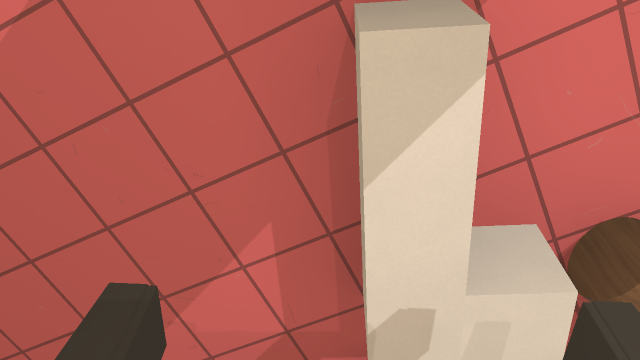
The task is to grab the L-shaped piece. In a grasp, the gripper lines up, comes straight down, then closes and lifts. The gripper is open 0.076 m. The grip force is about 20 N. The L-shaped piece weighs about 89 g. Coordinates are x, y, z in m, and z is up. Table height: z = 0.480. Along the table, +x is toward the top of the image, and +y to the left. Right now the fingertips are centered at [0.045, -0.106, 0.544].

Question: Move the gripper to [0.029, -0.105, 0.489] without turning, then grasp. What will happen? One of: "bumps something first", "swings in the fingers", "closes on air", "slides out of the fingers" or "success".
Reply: bumps something first

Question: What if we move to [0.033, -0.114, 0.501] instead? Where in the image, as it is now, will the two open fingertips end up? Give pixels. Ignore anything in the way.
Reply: [244, 237] and [526, 247]
